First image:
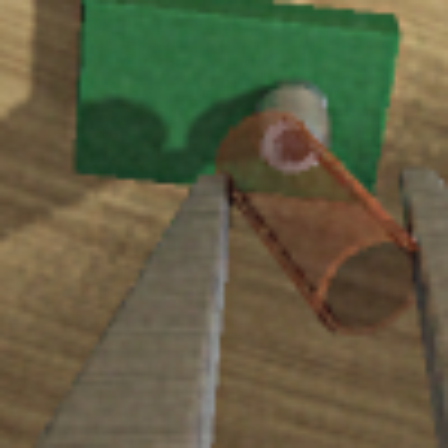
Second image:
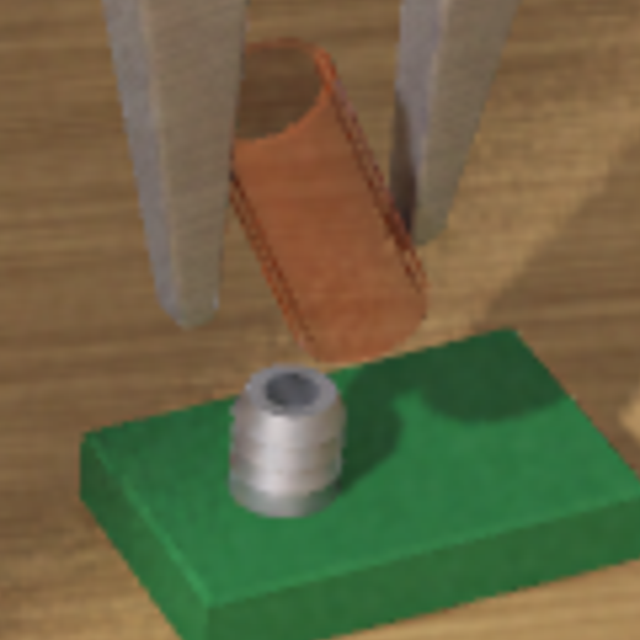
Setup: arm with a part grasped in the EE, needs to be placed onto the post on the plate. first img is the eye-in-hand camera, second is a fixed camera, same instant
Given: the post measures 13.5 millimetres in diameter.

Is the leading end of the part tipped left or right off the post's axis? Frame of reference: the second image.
right
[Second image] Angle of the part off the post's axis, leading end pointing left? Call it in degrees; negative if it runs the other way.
-20.1
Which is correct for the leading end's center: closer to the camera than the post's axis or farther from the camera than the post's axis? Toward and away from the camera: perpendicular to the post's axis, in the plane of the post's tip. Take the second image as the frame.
closer
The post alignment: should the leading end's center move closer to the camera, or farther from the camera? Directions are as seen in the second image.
farther
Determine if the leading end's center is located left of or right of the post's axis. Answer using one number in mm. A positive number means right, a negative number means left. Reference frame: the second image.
7.2
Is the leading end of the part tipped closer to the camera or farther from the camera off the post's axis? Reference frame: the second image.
farther
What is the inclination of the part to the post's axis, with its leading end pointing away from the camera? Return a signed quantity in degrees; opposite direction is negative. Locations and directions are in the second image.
13.3
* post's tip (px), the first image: (291, 146)
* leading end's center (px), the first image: (262, 156)
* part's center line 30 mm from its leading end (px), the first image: (345, 255)
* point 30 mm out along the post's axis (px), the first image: (292, 241)
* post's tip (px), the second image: (291, 390)
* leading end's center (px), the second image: (361, 310)
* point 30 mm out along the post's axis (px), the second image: (308, 182)
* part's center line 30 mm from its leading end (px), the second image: (284, 140)
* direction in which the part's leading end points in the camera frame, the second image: [0.43, 0.57, 0.71]
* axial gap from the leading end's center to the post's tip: 14.0 mm
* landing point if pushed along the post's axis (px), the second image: (352, 405)
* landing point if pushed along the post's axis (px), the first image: (264, 116)
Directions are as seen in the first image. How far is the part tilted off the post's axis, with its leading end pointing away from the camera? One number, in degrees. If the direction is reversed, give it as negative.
-0.9
